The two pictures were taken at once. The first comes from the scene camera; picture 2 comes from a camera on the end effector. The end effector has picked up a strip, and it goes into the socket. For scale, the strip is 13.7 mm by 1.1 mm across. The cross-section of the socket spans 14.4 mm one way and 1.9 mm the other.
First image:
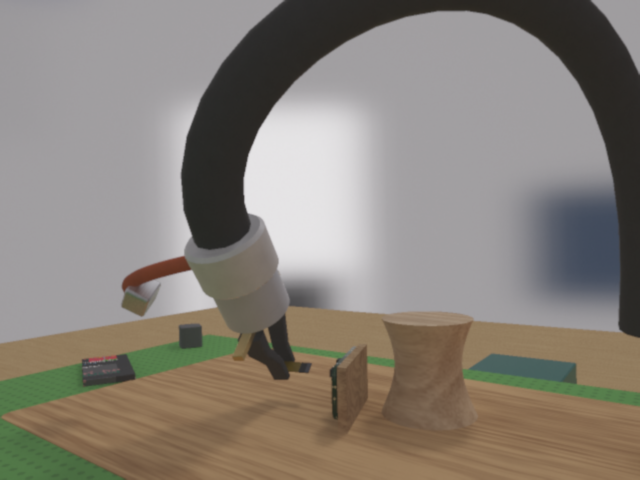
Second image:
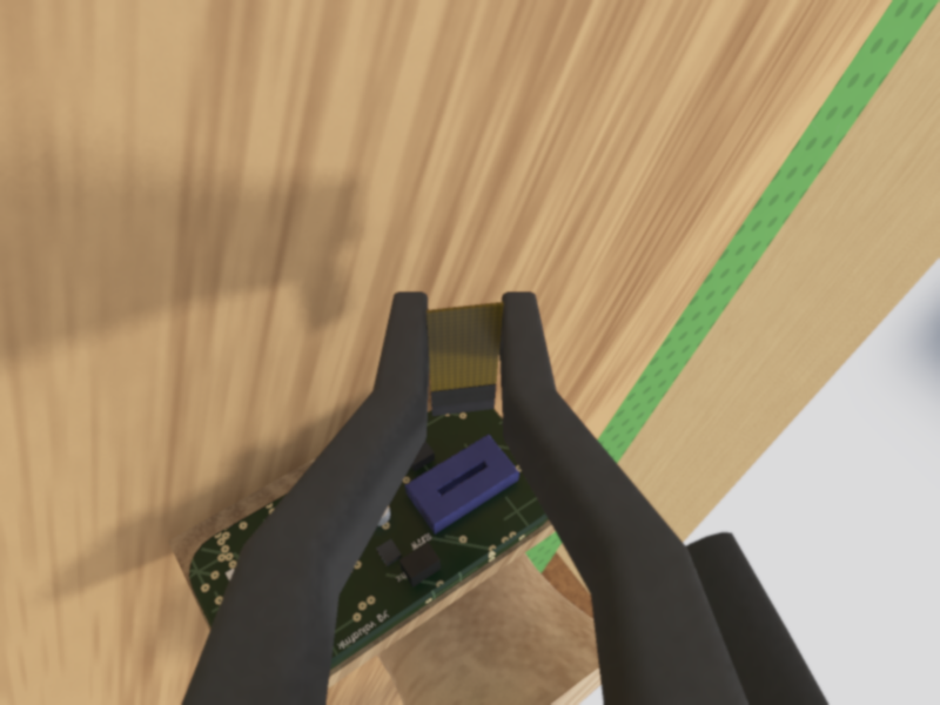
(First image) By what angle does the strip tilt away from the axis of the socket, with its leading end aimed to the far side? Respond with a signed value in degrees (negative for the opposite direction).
1
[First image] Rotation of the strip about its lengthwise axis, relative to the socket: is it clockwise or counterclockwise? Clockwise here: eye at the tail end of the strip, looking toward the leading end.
Clockwise
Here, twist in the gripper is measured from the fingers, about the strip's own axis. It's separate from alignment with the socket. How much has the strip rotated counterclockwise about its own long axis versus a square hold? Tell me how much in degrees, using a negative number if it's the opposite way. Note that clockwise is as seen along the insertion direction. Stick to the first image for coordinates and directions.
8
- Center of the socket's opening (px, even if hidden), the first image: (344, 369)
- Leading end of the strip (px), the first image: (310, 368)
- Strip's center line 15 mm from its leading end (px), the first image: (295, 367)
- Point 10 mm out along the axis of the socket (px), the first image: (333, 369)
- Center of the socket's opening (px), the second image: (462, 477)
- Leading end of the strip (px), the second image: (463, 410)
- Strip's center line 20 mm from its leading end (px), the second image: (464, 359)
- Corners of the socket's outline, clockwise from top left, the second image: (436, 489), (483, 460), (487, 466), (441, 495)
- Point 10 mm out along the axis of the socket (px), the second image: (462, 459)
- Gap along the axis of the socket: 33.2 mm
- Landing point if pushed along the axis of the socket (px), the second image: (462, 477)
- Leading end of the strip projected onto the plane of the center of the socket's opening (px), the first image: (344, 369)
